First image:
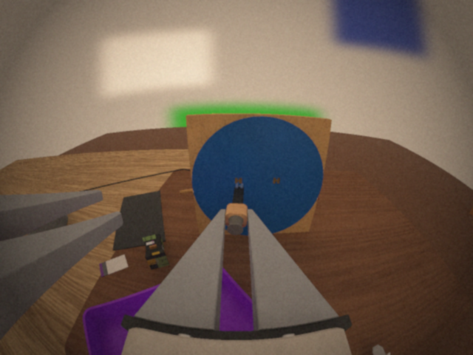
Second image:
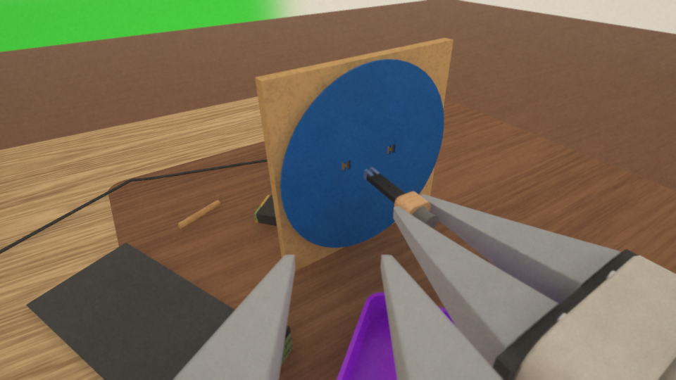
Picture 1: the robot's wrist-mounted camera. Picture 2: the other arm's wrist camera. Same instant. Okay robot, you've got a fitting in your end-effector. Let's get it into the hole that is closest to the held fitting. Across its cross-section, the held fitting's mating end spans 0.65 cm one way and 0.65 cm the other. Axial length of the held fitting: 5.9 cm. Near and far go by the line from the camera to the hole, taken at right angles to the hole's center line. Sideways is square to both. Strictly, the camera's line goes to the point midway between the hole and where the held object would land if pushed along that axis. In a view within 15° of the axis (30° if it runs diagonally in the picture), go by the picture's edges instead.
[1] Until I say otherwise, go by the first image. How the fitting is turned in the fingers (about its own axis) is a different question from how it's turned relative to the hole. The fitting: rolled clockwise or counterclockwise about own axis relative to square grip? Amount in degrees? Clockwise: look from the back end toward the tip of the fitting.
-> Can't tell exactly from this view: probably between 17° clockwise and 13° counterclockwise. A closer look or another angle would help.
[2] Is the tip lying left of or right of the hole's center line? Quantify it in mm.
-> Right, 1 mm
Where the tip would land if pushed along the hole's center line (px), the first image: (239, 175)
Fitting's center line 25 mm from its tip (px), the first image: (237, 201)
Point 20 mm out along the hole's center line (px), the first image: (238, 190)
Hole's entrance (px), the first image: (238, 180)
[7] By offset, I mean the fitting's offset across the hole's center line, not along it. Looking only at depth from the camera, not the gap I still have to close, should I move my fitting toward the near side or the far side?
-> Toward the far side.
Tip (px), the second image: (367, 172)
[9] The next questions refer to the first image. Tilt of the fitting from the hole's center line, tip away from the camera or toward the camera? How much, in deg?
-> 0°
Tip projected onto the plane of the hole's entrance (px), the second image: (347, 158)
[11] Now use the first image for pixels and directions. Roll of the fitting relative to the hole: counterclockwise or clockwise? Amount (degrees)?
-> Unclear from this view: probably between 26° clockwise and 4° counterclockwise. I'd look again from closer, or from another side.
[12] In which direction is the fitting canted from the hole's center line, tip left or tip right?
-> Right
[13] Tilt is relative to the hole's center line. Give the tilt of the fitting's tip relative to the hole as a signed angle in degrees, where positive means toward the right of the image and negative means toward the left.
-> +4°
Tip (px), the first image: (239, 186)
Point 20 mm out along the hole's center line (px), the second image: (363, 178)
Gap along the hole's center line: 23 mm
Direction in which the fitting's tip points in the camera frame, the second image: [-0.51, -0.48, 0.71]
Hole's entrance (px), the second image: (346, 166)
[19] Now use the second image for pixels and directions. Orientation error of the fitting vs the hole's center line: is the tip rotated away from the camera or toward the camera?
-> Away
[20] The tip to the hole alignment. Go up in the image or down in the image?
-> Down
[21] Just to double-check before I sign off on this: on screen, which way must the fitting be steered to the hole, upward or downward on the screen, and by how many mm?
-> Downward, 5 mm
